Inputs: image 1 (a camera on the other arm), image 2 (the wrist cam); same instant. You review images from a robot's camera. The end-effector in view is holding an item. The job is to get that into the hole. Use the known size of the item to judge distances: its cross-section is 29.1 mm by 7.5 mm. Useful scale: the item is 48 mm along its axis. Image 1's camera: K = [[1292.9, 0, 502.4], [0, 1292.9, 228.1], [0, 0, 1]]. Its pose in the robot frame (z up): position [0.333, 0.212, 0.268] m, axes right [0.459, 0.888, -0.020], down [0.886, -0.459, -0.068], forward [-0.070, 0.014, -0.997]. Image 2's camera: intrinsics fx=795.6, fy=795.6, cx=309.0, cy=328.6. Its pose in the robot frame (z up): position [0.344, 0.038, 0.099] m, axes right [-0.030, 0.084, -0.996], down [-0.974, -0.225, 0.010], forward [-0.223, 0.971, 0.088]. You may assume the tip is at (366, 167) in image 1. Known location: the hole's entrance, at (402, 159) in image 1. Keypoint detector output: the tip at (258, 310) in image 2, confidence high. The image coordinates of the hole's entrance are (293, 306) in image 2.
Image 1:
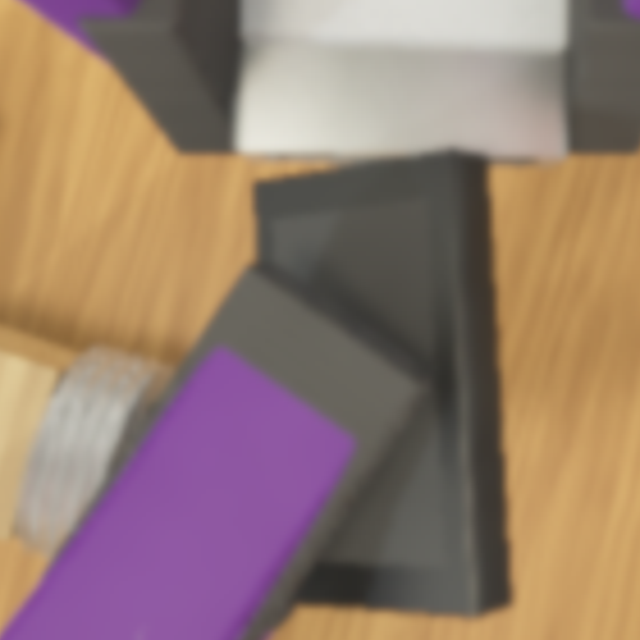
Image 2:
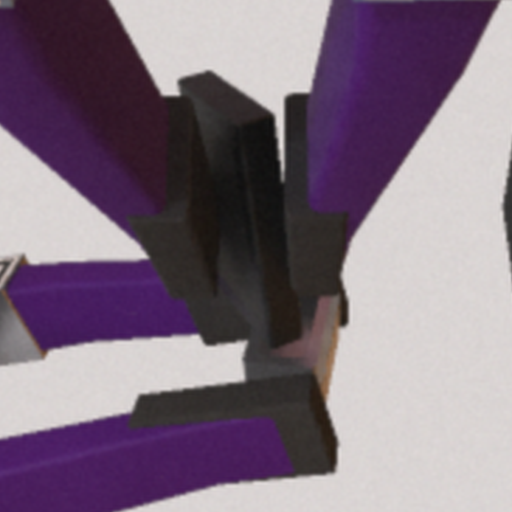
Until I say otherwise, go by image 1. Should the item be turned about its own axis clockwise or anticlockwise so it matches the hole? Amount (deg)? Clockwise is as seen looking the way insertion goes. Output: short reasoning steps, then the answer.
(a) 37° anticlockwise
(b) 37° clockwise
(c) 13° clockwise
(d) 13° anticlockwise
Across its tip, its midline runs from (269, 183) to (474, 149)
Matched to the hole, that would run from (234, 172) to (497, 161)
So it's rolled about 37° anticlockwise
Answer: b

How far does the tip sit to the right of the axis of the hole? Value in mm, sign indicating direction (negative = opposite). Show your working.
Tip at (366, 167), hole at (402, 159)
Gap along the axis ≈ 1.6 mm
Pushed straight in, it lands at (367, 153)
Its miss has a component of 35.9 px to the left
Scale that way ≈ 8.8 px/mm
Offset = 35.9 / 8.8 = 4.1 mm
Answer: -4.1

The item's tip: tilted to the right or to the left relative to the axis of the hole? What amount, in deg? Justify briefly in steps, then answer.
Tip at (366, 167)
30 mm back along its center line: (378, 439)
If it were straight, that would be at (361, 438)
The difference has a component of 17.1 px to the right
At about 9.16 px/mm, that's 17.1 / 9.16 = 1.9 mm
Its rear end leans asin(1.9 / 30) = 4° that way, so its tip points to the left
Answer: 4° left

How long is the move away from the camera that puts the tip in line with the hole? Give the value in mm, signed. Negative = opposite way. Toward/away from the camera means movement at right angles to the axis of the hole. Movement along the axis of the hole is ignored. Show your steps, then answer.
Image 1: tip at (366, 167), hole at (402, 159)
Image 2: tip at (258, 310), hole at (293, 306)
Let g be the gap along the axis, d the offset away from image 1's camera, and s the offset to the right in image 1
s ≈ -4.1 mm
In image 1 it looks 1.0 mm out along the axis: 1.0 g + 0.09 d = 1.0
In image 2 it looks -7.6 mm across the axis (right is positive): 0.97 d + 0.22 s = -7.6
Solving: g = 1.6 mm, d = -6.9 mm
Answer: 6.9

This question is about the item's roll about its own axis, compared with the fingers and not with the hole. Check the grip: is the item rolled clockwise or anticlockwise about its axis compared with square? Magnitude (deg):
27° anticlockwise

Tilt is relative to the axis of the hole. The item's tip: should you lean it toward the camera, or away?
toward

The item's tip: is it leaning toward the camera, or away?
away

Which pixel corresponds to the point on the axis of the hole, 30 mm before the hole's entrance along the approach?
(398, 417)

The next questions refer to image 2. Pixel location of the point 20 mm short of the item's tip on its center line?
(244, 229)

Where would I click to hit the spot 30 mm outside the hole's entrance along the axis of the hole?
(286, 187)

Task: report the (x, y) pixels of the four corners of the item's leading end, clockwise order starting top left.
(216, 285), (246, 274), (305, 338), (272, 351)

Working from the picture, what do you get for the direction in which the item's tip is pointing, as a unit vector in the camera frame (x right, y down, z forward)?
[0.10, 0.80, 0.60]

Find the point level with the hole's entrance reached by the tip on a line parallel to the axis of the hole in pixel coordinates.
(259, 316)
